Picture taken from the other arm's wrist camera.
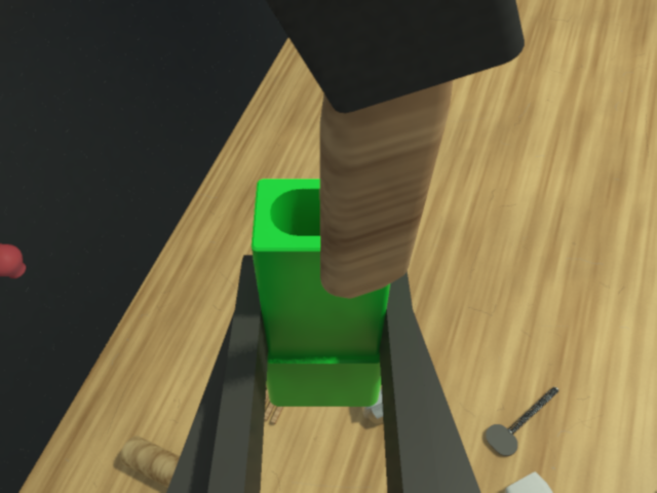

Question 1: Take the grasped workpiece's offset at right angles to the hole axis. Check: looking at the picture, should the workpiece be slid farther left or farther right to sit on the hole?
Farther left
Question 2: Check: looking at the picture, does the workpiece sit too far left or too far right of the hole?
Too far right
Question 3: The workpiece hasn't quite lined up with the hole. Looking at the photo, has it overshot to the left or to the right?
It has overshot to the right.
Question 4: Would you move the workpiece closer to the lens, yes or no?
No
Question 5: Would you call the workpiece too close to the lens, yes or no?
Yes
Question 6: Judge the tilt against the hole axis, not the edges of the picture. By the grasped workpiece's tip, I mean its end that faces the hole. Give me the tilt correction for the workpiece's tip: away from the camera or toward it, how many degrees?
Toward the camera, 6°
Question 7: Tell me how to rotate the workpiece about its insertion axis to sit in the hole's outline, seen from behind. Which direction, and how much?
Clockwise, 20 degrees
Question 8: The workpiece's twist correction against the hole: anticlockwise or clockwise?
The twist correction is clockwise.
